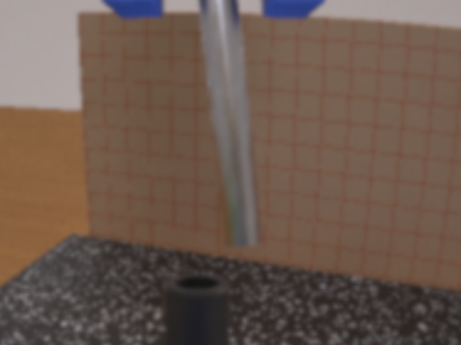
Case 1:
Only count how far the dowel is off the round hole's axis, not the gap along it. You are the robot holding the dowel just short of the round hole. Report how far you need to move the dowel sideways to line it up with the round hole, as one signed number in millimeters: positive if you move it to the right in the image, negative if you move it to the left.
-5.3 mm

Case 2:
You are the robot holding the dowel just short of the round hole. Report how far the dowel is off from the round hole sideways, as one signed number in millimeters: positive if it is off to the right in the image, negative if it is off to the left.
+5.3 mm

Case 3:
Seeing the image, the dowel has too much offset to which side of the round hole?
The right

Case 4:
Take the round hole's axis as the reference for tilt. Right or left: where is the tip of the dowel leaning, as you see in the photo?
right

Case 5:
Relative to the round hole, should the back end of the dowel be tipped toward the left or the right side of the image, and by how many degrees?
Toward the right side, 6 degrees

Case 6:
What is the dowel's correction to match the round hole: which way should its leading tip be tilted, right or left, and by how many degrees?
Left, 6 degrees
